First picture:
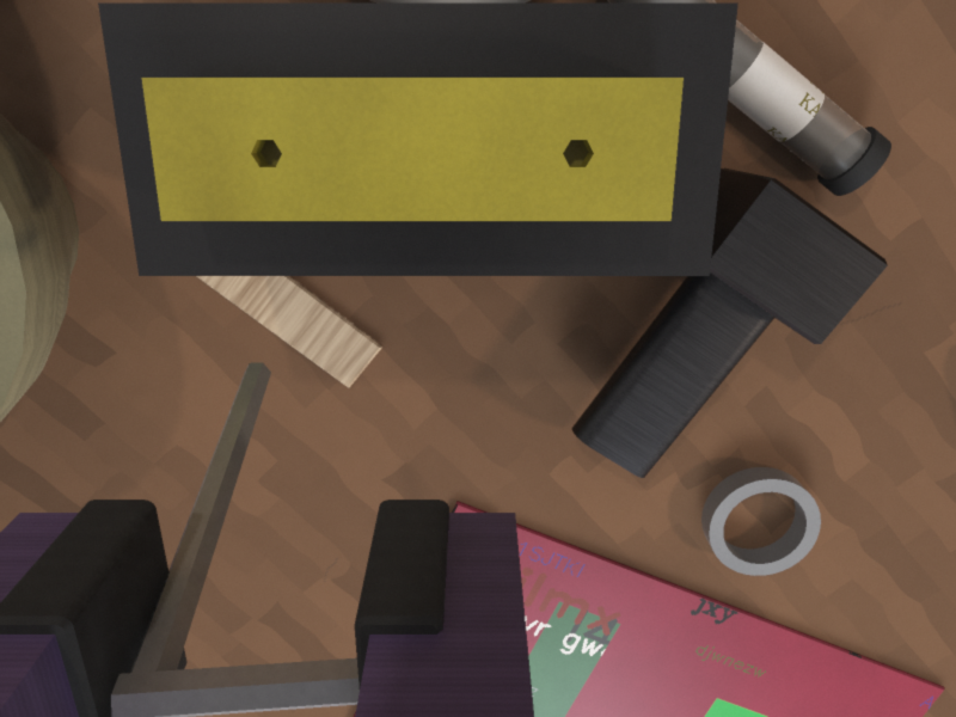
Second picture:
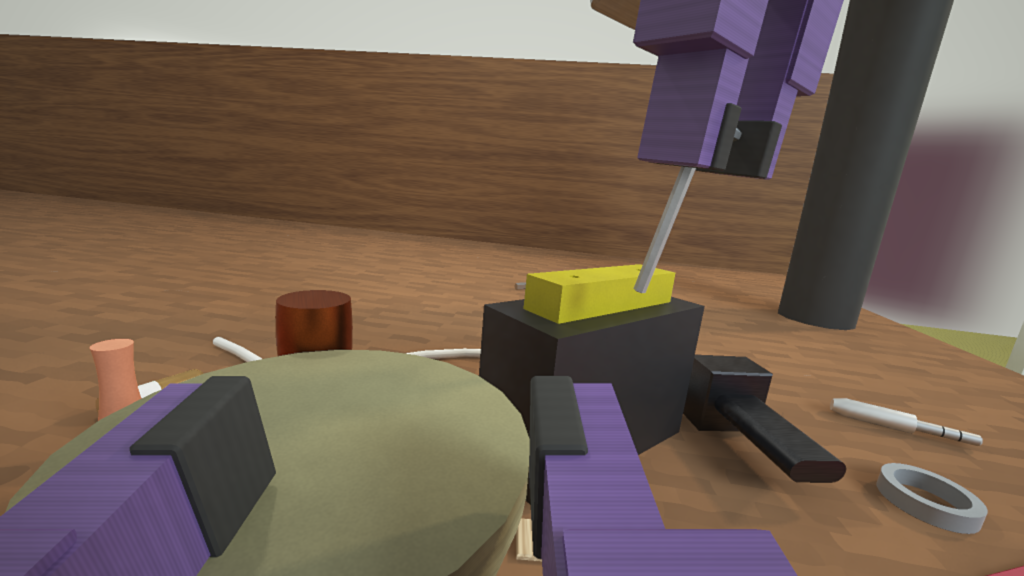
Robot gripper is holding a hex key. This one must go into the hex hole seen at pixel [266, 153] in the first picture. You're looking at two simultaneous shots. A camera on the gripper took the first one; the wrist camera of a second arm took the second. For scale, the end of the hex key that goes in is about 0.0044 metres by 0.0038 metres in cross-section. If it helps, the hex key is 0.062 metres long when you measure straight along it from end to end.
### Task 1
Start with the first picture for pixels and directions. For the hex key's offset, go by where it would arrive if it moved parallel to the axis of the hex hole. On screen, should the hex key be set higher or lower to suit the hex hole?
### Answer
higher

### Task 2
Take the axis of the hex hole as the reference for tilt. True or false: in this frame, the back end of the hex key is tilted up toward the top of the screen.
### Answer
False

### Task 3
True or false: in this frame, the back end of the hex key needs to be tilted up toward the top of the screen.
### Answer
True

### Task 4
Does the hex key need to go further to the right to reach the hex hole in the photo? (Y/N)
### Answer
Y

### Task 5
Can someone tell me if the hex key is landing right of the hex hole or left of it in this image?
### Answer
It's landing left of it.

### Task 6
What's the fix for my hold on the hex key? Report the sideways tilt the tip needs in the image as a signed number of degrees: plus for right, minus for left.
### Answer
5°
